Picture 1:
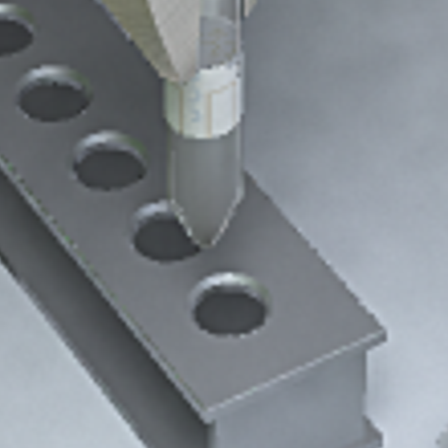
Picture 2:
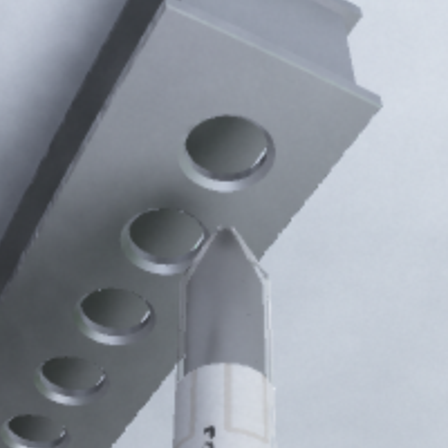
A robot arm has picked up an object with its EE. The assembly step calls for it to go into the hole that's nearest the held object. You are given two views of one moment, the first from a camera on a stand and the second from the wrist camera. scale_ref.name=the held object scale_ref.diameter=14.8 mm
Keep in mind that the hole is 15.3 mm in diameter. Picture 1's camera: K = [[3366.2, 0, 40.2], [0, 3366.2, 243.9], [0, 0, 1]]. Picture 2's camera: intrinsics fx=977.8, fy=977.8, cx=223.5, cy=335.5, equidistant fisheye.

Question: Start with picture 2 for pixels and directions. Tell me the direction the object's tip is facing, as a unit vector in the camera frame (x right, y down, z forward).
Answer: [0.00, -0.74, 0.67]
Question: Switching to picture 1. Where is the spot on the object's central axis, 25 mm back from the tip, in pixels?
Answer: (203, 153)
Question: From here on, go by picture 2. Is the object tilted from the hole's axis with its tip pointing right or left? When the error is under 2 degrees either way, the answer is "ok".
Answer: ok
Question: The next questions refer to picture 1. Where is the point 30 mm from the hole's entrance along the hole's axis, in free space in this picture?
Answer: (227, 201)
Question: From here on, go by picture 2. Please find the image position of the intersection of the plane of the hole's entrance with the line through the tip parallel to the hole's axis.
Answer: (225, 177)
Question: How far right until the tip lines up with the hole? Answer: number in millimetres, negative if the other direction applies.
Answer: 0
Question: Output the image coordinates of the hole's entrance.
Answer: (226, 153)
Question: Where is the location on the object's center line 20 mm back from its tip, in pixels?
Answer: (225, 315)
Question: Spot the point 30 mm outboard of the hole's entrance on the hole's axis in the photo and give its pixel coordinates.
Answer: (226, 268)
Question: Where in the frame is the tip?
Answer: (225, 232)
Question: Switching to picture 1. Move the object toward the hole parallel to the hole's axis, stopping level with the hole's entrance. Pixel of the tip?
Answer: (206, 294)
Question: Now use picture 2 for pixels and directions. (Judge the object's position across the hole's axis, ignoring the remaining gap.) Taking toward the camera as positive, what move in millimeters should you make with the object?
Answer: 6 mm
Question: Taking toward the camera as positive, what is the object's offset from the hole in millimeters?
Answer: -6 mm
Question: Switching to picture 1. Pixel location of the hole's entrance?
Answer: (229, 305)
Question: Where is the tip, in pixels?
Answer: (205, 242)
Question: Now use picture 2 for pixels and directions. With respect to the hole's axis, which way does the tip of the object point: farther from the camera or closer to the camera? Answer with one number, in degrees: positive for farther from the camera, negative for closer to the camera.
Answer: 1
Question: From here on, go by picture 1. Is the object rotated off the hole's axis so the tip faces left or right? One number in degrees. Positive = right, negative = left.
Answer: -1
